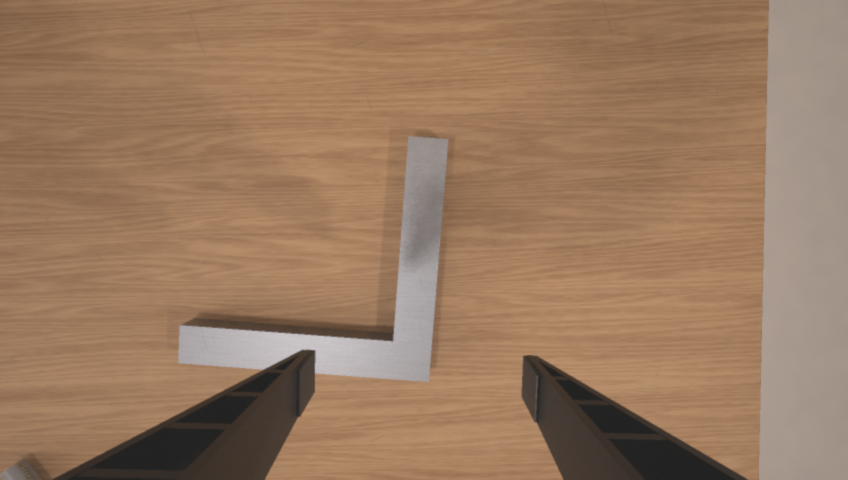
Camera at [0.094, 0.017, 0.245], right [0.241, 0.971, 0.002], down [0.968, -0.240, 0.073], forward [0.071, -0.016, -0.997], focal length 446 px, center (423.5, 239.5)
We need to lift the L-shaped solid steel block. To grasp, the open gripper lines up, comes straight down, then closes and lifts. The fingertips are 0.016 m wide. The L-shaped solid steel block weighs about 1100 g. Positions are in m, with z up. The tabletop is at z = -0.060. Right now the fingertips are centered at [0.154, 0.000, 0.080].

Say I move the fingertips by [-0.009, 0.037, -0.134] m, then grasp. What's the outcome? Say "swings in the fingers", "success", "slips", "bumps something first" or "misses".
bumps something first

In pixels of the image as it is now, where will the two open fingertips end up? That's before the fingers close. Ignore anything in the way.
[413, 272] and [528, 275]

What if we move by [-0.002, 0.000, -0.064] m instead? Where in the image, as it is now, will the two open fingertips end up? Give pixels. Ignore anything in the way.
[343, 321] and [493, 325]

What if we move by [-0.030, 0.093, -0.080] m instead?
[500, 225] and [642, 229]

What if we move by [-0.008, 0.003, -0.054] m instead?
[343, 314] and [500, 318]

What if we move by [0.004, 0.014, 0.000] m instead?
[354, 371] and [560, 376]

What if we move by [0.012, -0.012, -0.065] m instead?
[329, 352] and [477, 356]

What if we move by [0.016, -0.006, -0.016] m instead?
[321, 395] and [508, 400]

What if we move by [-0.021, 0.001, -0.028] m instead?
[320, 300] and [498, 304]

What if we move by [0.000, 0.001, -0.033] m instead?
[334, 343] and [507, 348]
